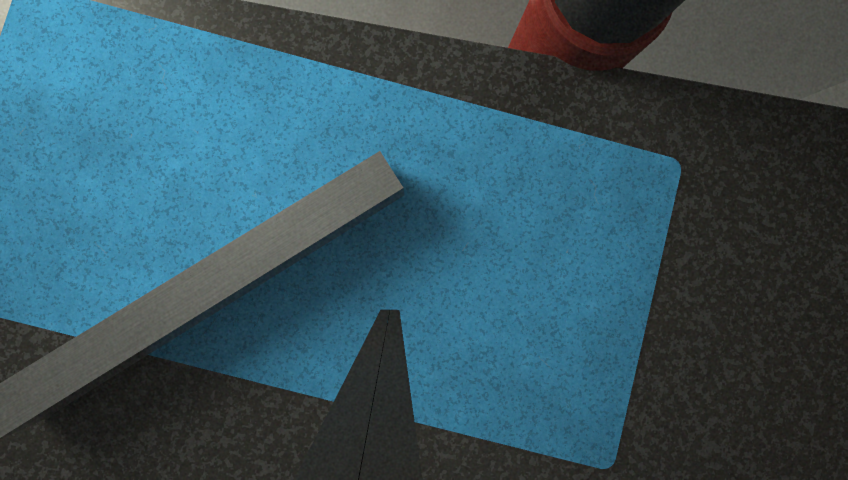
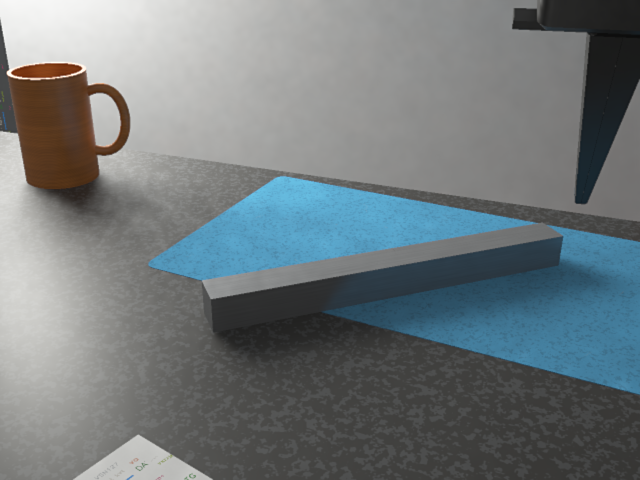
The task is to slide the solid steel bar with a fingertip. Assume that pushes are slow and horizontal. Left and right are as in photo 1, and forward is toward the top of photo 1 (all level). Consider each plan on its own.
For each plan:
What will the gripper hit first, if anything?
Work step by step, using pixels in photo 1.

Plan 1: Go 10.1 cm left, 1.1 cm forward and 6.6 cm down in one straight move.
Path of the gripper's tip: (390, 316) to (235, 278)
Height above the table: 8.2 cm to 1.6 cm
After 10.3 cm, a finger hits the solid steel bar at (246, 284).
Answer: The solid steel bar

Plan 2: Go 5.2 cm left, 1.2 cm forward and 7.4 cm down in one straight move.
Path of the gripper's tip: (390, 316) to (319, 275)
Height above the table: 8.2 cm to 0.7 cm
Nothing is in the way.
Answer: Nothing

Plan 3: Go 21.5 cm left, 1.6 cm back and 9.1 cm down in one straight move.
Path of the gripper's tip: (390, 316) to (86, 315)
Height above the table: 8.2 cm to -0.9 cm
After 14.2 cm, a finger hits the solid steel bar at (174, 320).
Answer: The solid steel bar

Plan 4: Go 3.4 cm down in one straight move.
Path of the gripper's tip: (390, 316) to (395, 303)
Height above the table: 8.2 cm to 4.8 cm
Nothing is in the way.
Answer: Nothing

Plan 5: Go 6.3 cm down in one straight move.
Path of the gripper's tip: (390, 316) to (398, 296)
Height above the table: 8.2 cm to 1.8 cm
Nothing is in the way.
Answer: Nothing
